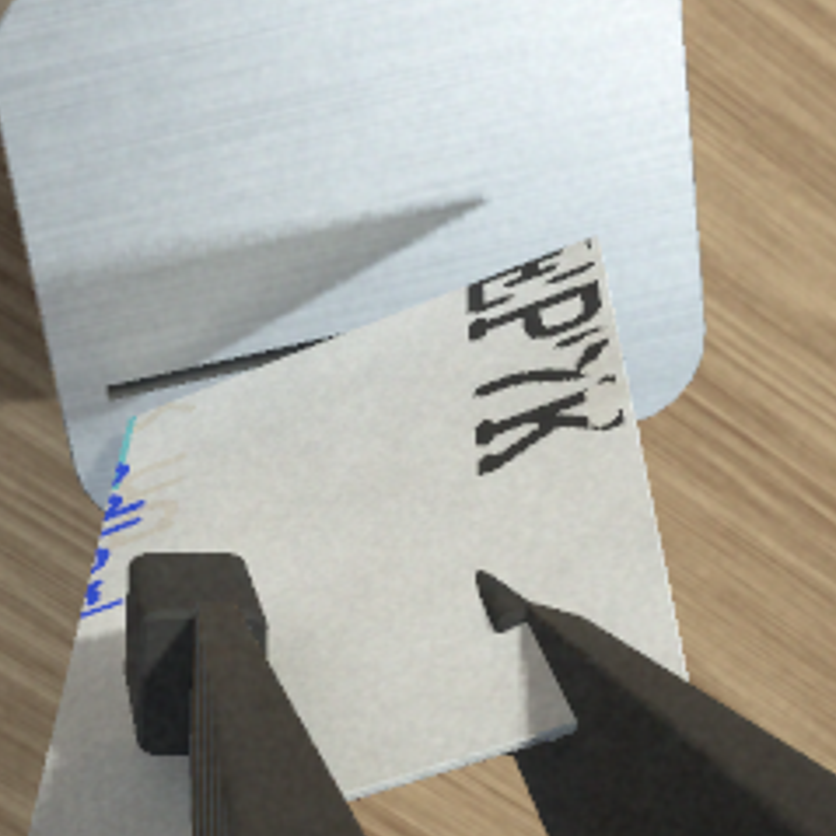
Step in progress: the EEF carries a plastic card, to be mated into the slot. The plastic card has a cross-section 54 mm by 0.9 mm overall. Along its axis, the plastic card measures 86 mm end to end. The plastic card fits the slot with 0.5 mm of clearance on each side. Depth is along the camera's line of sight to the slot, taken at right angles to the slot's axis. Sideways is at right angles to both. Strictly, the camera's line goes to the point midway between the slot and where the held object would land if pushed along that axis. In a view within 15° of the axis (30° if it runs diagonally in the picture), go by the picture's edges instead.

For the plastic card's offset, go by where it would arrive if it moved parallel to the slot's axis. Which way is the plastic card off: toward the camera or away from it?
Toward the camera, 4.1 mm.
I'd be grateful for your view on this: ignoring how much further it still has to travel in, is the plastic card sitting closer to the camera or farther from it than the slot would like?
closer
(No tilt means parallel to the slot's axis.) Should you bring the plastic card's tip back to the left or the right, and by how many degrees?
The left, 13°
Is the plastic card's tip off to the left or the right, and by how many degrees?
The right, 13°
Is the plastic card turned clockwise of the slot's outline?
No.
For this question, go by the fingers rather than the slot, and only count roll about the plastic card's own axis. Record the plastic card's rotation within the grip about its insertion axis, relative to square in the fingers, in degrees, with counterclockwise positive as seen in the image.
+28°
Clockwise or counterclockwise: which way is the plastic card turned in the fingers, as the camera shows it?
counterclockwise
